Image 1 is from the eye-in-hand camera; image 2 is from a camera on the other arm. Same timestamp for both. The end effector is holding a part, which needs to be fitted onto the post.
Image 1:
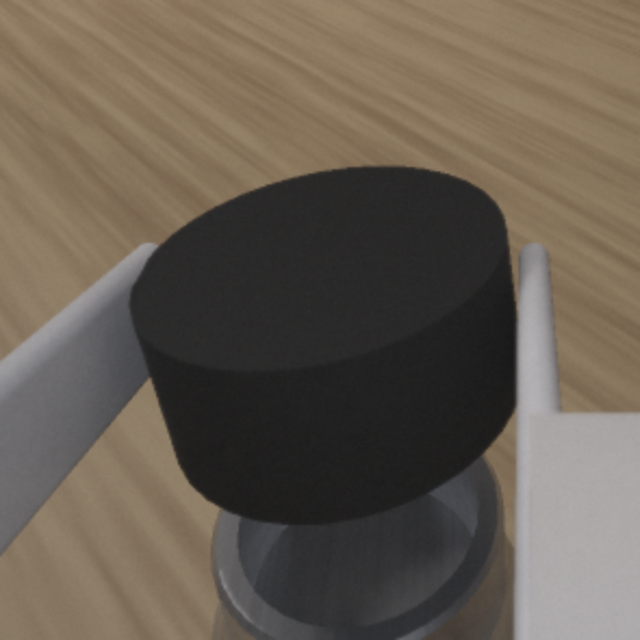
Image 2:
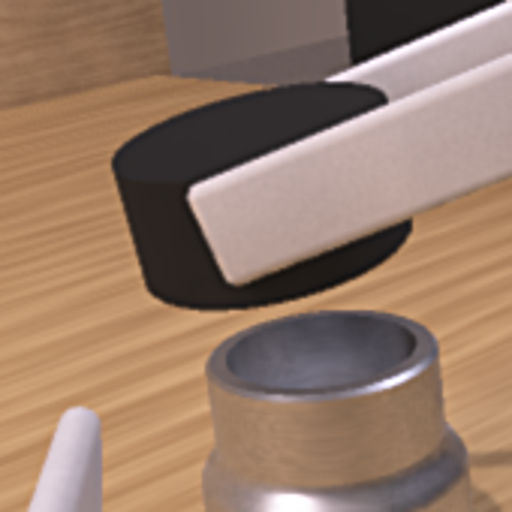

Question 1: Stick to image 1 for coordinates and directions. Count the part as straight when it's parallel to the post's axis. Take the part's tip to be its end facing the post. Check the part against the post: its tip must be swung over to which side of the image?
Left

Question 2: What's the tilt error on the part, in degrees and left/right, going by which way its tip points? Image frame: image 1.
4° right

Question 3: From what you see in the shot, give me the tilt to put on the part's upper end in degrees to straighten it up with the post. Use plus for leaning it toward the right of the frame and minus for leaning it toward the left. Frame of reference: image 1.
4°

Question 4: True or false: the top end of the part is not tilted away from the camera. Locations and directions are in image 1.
False

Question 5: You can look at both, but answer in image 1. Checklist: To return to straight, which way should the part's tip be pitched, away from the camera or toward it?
The tip should be pitched 7° away from the camera.

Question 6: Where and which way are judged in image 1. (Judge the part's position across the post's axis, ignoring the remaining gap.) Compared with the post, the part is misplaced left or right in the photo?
Right

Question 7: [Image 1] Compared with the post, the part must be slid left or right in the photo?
Left

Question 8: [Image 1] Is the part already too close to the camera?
No

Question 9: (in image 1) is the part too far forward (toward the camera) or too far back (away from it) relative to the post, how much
too far back, 5.2 mm

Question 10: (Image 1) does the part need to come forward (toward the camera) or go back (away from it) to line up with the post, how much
forward, 5.2 mm
